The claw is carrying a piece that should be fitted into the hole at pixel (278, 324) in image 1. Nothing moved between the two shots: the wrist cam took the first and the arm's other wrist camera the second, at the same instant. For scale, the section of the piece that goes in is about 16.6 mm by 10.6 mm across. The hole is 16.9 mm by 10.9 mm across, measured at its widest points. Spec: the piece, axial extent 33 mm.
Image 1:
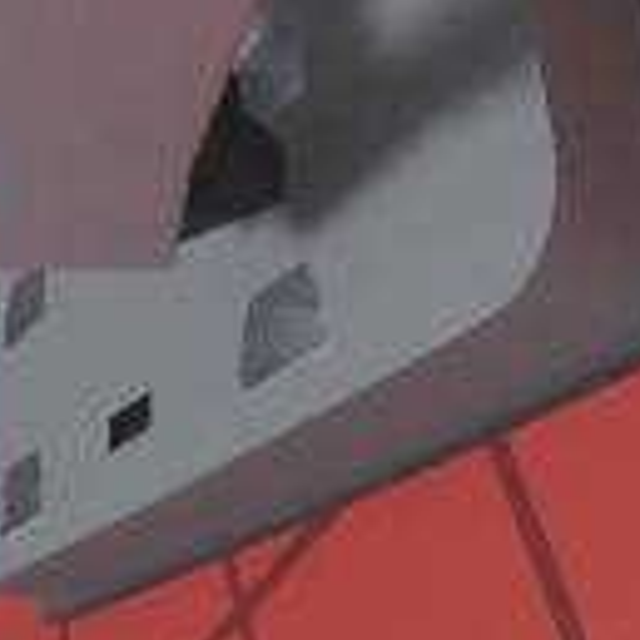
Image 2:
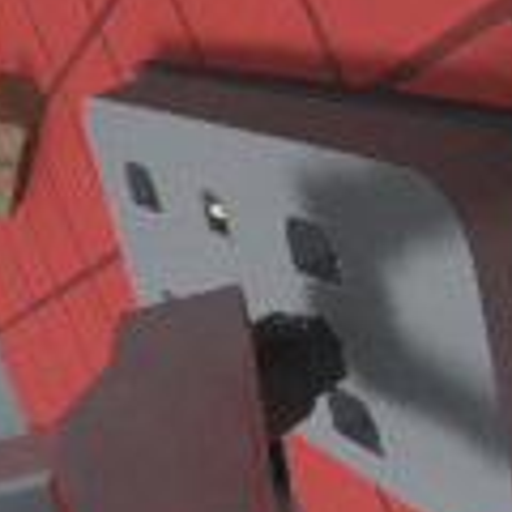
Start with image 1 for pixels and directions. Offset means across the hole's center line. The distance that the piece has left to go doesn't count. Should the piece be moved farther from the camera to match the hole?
No

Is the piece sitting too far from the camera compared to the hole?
Yes

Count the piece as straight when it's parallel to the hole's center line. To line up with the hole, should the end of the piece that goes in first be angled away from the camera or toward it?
toward

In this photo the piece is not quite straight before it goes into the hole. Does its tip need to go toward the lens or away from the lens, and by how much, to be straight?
Toward the lens, 16.9°

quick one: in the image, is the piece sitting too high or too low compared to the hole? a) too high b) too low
a

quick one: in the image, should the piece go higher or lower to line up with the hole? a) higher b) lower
b

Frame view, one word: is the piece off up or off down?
up

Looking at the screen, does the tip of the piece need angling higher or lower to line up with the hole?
Higher

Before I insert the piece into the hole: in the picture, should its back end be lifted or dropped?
Dropped

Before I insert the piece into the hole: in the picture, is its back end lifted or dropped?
Lifted
